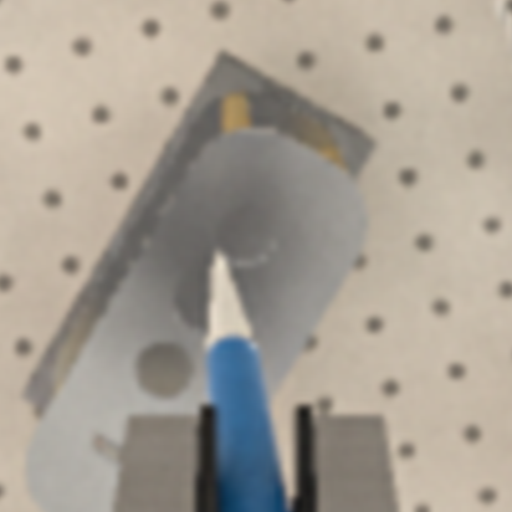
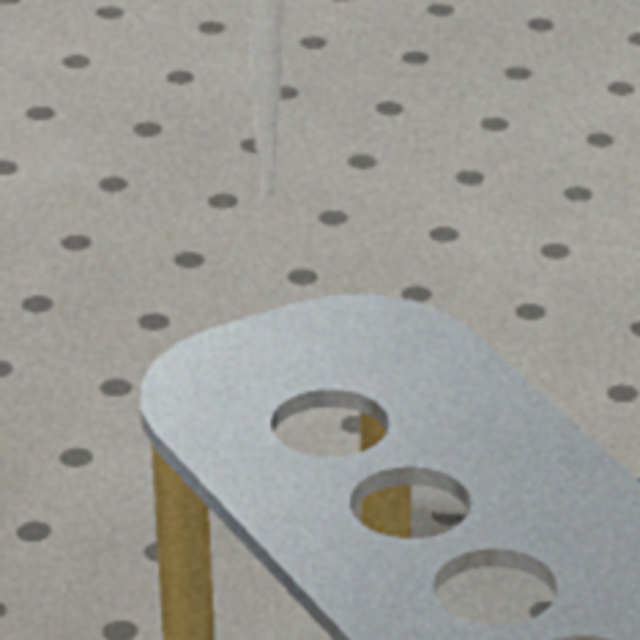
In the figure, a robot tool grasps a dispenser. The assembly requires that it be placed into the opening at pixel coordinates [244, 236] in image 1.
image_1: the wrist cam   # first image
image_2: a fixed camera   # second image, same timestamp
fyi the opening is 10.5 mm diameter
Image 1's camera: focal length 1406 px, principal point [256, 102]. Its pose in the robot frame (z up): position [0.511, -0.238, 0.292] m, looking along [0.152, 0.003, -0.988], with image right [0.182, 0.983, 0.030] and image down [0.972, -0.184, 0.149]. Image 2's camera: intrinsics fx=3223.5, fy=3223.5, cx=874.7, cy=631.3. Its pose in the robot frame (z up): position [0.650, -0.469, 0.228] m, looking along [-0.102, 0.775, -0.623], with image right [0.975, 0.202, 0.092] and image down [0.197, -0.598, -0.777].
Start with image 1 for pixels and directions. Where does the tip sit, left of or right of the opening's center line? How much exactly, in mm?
Left, 4.5 mm
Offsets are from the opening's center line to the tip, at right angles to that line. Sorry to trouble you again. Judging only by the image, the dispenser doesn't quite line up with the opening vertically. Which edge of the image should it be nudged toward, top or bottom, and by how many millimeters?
Bottom, 3.1 mm
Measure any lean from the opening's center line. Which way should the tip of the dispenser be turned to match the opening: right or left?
Right
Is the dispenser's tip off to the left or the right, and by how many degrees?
The left, 2°
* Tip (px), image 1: [218, 257]
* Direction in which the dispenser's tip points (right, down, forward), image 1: [-0.06, -0.16, 0.99]
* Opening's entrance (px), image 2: [330, 422]
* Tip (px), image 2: [266, 192]
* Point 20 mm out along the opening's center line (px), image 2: [327, 232]
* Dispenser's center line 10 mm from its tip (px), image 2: [266, 86]
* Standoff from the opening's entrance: 25.3 mm
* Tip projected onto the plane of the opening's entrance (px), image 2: [274, 438]
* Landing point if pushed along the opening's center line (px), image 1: [217, 218]
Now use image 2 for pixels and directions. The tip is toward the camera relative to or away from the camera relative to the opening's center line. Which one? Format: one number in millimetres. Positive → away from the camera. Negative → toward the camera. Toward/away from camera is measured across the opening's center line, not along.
-2.3
